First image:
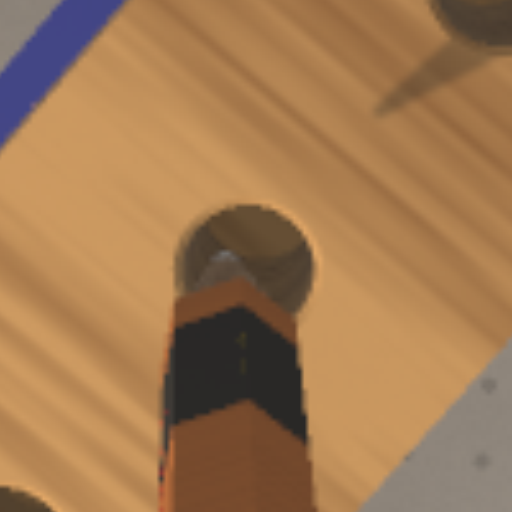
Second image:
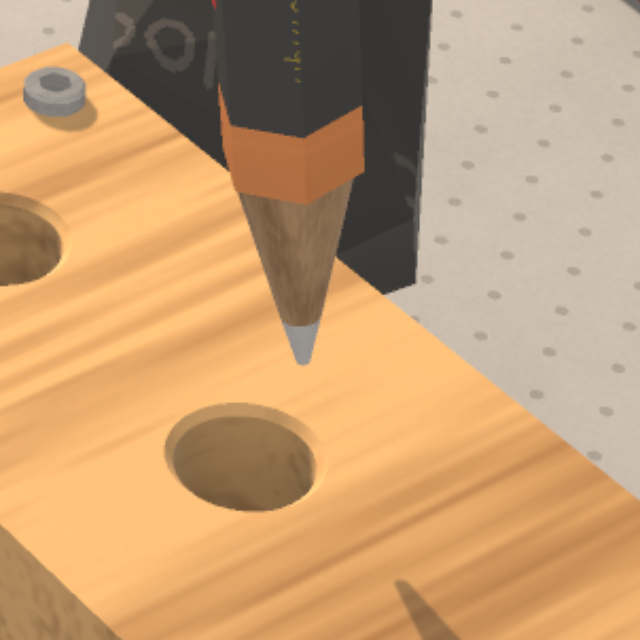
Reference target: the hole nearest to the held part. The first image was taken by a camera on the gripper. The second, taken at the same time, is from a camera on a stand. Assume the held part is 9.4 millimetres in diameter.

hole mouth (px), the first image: [247, 271]
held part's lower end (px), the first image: [224, 255]
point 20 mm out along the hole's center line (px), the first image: [237, 332]
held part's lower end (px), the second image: [303, 360]
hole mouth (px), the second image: [245, 456]
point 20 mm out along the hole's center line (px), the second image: [279, 217]
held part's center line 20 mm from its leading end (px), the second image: [290, 114]
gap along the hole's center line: 7.9 mm
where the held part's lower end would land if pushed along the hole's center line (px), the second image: [289, 451]
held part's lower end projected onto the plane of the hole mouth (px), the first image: [229, 234]
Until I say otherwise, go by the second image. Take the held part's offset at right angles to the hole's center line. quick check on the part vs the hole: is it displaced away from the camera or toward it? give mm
away from the camera, 1.2 mm
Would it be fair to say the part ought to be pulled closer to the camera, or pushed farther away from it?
pulled
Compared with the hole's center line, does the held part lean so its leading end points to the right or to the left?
right
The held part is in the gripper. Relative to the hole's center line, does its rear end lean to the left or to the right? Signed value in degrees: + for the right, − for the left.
-8.8
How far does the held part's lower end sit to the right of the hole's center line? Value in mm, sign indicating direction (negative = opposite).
+2.9
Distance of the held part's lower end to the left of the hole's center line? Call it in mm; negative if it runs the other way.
-2.9
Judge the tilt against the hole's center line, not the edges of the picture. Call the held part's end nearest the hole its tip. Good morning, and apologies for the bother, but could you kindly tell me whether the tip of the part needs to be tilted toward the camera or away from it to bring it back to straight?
Toward
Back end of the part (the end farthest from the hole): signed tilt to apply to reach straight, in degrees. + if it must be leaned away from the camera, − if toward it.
2.7°
